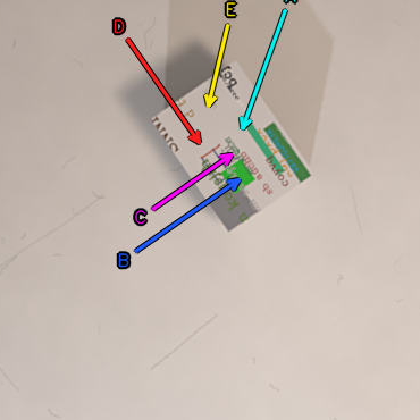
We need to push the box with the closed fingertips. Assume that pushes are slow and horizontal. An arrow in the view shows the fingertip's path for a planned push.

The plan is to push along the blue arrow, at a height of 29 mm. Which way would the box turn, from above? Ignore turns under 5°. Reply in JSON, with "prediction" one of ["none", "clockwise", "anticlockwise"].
{"prediction": "anticlockwise"}
